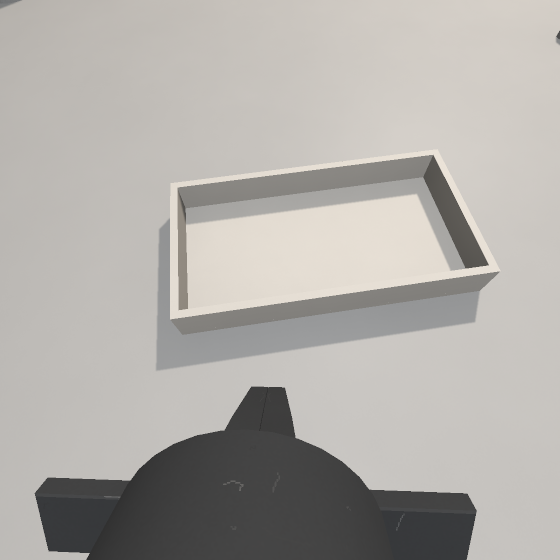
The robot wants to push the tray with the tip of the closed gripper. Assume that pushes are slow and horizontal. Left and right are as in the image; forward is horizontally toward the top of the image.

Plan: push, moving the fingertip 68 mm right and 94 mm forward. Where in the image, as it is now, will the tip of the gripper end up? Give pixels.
(393, 217)

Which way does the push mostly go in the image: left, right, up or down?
up

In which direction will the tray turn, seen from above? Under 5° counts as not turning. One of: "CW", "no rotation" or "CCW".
CCW

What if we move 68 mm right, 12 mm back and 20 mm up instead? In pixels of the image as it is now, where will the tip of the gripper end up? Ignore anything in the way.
(452, 415)

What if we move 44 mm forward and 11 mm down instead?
(270, 310)
